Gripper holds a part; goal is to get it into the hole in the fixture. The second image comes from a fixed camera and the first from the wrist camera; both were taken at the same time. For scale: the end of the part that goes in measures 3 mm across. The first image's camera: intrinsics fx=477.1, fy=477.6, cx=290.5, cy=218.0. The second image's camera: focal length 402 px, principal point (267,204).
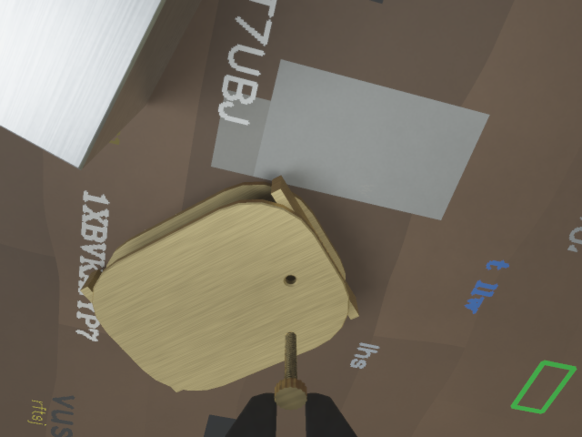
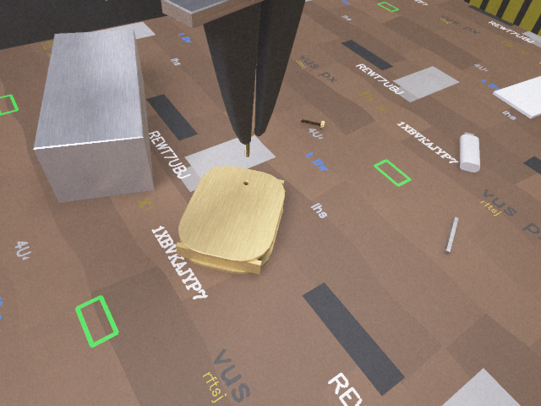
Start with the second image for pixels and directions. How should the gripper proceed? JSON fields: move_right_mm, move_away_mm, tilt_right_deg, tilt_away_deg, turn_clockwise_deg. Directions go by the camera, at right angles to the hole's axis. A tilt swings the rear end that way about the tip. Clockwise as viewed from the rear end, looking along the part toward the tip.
{"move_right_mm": 0.0, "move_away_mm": 0.0, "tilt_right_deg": 0, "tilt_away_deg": 0, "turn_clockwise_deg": 0}

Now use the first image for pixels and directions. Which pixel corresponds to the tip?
(290,336)

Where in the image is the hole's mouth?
(290,280)

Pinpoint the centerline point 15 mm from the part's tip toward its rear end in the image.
(290,381)

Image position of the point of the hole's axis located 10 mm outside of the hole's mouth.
(290,302)

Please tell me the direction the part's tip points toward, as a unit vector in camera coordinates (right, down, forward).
[0.00, -0.47, 0.88]

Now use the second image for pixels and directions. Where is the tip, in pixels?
(247,155)

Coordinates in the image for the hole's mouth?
(246,182)

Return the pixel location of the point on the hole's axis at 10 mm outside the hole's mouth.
(246,171)

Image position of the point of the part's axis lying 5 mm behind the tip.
(247,149)

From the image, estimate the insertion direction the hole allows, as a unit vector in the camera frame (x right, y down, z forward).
[-0.06, 0.67, 0.74]

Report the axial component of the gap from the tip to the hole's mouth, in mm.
23.6 mm

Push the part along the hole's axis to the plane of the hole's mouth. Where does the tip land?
(246,182)

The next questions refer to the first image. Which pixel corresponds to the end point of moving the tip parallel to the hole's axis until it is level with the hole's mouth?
(290,280)
